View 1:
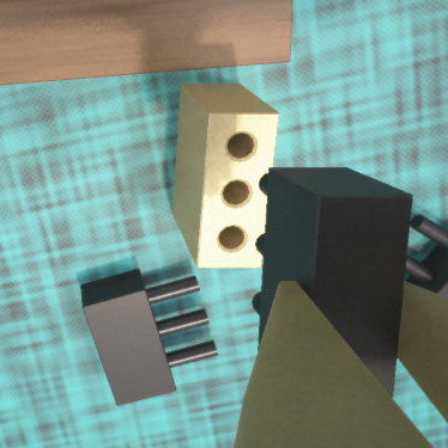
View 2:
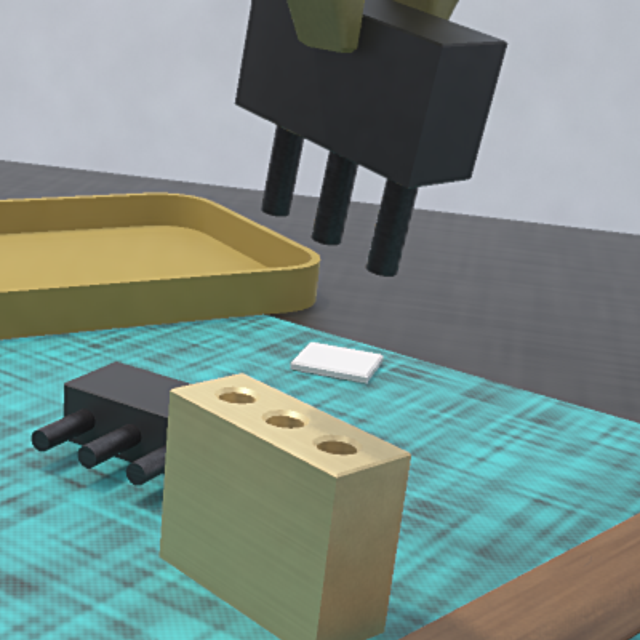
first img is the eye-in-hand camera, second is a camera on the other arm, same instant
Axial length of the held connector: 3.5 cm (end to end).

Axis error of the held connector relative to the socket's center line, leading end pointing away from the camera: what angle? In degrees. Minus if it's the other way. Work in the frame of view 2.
6
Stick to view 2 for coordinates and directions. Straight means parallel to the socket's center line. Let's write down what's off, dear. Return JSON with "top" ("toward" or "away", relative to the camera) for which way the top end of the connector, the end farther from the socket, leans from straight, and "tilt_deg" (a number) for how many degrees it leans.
{"top": "toward", "tilt_deg": 6}
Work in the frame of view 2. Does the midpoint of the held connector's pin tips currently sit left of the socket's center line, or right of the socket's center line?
right
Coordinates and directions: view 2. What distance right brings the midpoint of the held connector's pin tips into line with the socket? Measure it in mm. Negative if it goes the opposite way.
-3.3
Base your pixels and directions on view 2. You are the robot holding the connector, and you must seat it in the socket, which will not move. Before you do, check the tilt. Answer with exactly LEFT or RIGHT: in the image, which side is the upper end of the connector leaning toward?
RIGHT
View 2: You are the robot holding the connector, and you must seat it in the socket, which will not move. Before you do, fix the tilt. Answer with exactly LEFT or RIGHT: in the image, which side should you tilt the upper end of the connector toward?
LEFT
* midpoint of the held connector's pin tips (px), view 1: (267, 243)
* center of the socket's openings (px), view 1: (236, 193)
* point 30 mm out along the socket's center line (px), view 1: (280, 252)
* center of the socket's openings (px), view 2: (285, 418)
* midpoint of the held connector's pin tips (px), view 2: (326, 239)
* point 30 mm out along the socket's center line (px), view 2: (304, 237)
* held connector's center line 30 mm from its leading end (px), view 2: (369, 40)
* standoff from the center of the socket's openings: 29.9 mm
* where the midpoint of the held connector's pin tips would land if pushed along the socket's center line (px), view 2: (305, 419)
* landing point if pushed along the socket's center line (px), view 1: (225, 186)
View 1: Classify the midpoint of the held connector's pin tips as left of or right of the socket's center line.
left
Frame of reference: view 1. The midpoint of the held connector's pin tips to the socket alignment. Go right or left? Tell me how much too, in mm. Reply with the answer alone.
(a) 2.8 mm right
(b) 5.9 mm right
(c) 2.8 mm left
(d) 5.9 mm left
a
